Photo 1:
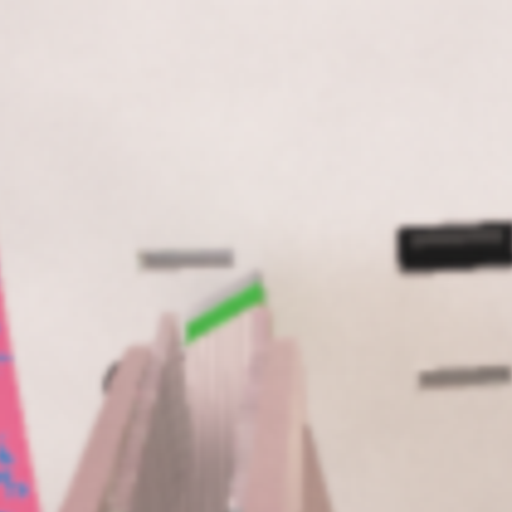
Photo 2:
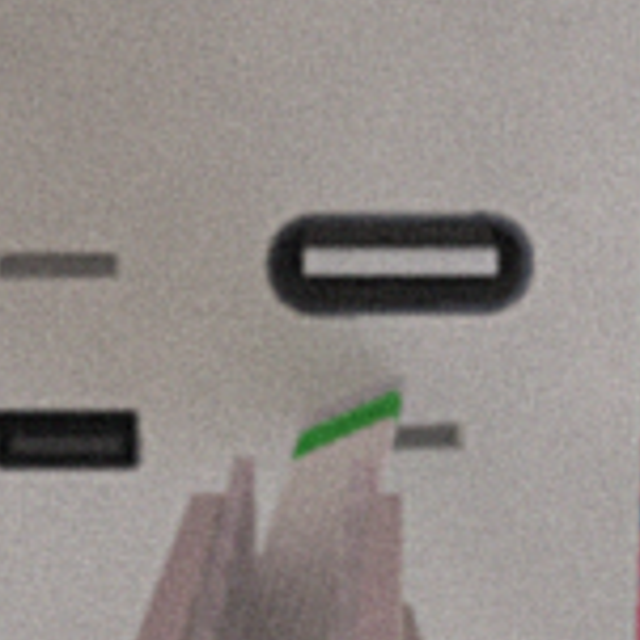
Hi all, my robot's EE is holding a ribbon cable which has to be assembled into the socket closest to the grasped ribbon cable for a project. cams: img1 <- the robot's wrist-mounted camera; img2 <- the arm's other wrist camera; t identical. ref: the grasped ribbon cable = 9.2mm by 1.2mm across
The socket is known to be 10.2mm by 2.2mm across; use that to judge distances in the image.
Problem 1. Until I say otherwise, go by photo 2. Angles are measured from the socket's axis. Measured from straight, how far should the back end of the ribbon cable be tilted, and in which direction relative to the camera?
2°, toward the camera

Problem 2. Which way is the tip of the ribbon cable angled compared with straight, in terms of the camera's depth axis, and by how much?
Toward the camera, 2°

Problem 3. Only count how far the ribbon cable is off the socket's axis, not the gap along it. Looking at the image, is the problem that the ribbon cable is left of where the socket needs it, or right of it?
It's left of it.

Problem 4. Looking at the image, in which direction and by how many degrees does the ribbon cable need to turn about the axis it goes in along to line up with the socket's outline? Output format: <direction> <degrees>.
clockwise 27

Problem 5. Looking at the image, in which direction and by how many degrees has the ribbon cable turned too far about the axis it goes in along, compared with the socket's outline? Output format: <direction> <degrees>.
counterclockwise 27

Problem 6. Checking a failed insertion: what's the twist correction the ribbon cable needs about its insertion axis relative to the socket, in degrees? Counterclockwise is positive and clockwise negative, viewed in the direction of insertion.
-27°

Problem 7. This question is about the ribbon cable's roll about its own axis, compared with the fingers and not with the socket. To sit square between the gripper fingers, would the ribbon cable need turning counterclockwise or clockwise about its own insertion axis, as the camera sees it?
Clockwise

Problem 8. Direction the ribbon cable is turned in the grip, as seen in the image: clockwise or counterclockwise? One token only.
counterclockwise

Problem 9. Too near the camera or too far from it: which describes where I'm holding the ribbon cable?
Too near the camera.

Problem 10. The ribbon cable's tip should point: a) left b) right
a

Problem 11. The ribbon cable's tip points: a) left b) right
b
